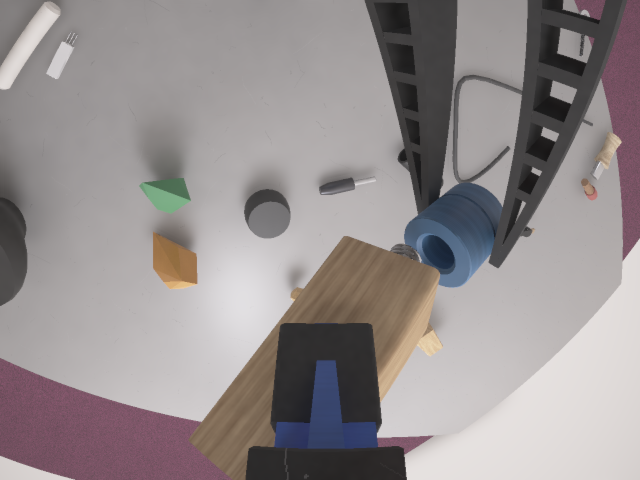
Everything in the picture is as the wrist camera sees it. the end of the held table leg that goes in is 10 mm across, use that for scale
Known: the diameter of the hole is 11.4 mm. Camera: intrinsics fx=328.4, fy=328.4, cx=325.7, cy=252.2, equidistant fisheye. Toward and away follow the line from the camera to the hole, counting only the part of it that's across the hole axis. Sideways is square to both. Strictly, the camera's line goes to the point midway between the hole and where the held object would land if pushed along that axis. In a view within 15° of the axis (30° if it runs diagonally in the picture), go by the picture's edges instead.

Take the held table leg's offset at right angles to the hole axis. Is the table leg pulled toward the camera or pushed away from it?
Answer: pushed
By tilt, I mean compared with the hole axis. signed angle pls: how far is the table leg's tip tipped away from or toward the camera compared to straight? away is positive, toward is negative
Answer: +9°
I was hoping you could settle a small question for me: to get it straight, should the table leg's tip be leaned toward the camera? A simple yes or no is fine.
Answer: Yes
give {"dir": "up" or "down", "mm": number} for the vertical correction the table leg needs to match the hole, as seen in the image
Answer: {"dir": "down", "mm": 5}
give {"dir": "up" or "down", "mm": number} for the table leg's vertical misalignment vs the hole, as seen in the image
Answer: {"dir": "up", "mm": 5}
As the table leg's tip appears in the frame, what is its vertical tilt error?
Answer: Tip tilted up
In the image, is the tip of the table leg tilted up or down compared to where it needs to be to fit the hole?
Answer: up
